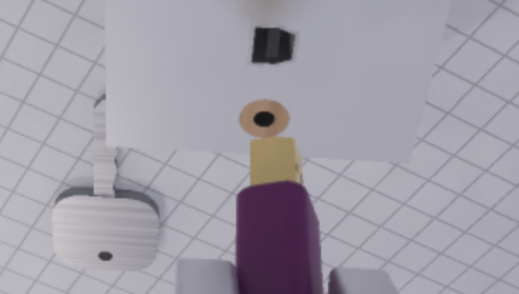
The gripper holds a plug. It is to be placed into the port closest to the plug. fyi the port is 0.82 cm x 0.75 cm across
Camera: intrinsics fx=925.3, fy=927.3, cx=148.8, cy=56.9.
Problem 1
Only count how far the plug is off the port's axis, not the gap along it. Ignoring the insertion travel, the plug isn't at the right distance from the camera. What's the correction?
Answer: Bring it closer to the camera.
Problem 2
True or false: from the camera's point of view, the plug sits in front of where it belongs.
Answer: False
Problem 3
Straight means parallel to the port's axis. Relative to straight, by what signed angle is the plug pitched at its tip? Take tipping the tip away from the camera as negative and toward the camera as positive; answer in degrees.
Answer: +8°
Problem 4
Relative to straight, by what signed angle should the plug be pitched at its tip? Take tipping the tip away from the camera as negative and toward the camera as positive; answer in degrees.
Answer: -8°
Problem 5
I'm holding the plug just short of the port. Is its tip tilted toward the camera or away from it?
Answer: Toward the camera.
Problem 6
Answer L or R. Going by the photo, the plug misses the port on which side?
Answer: L
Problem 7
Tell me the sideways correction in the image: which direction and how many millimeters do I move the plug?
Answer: Right, 0.8 mm
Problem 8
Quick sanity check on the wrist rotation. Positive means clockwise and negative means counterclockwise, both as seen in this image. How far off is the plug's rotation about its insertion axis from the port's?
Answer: -20°
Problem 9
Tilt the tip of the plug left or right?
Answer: Left
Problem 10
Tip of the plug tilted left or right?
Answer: Right
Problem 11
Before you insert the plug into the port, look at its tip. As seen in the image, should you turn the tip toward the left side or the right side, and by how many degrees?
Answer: The left side, 2 degrees
